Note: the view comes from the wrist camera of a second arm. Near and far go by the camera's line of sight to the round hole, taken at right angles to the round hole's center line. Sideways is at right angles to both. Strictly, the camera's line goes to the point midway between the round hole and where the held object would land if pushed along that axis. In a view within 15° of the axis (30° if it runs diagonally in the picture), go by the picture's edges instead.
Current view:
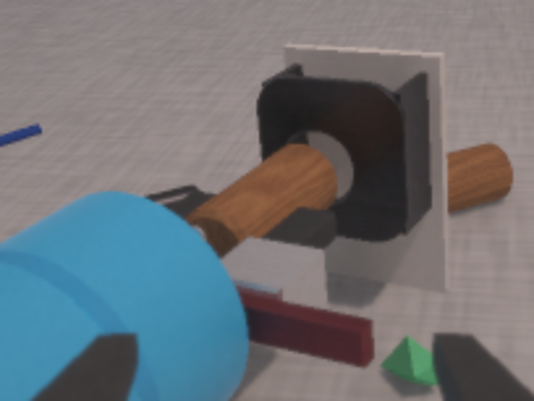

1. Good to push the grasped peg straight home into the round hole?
Yes. It's lined up and straight, so guide it straight in.
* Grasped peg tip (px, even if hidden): (306, 177)
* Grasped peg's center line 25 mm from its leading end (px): (268, 206)
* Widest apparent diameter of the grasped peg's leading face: 63 px
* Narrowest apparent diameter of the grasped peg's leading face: 51 px
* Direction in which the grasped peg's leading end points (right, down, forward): [0.48, -0.34, 0.81]
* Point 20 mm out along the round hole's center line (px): (289, 190)
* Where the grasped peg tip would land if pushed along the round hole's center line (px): (317, 168)
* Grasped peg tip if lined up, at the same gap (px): (306, 177)
